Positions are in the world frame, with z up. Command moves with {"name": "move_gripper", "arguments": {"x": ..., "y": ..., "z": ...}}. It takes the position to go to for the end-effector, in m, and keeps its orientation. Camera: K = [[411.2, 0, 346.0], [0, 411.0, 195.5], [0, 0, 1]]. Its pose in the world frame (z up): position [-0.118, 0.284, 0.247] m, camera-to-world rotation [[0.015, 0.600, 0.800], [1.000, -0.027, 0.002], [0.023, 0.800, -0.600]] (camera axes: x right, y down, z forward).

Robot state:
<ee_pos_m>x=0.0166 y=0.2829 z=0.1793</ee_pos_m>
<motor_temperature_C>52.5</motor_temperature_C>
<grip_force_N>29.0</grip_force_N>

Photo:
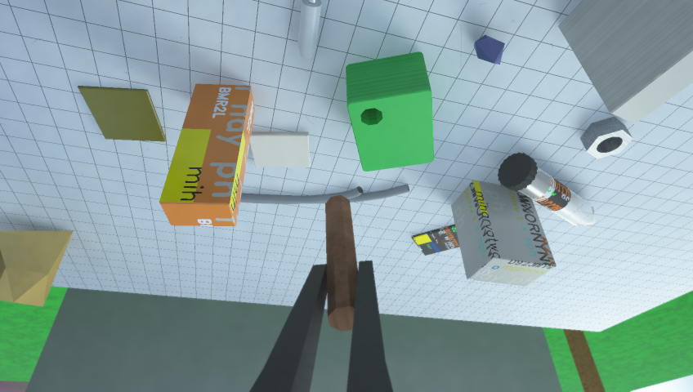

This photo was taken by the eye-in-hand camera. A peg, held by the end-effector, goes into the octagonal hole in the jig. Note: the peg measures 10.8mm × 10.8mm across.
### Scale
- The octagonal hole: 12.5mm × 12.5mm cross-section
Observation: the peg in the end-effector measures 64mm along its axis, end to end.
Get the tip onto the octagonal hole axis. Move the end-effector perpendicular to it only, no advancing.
{"name": "move_gripper", "arguments": {"x": 0.0294, "y": 0.3024, "z": 0.1793}}
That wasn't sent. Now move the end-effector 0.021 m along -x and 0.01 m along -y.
{"name": "move_gripper", "arguments": {"x": -0.0044, "y": 0.2729, "z": 0.1793}}
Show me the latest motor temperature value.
52.5 C
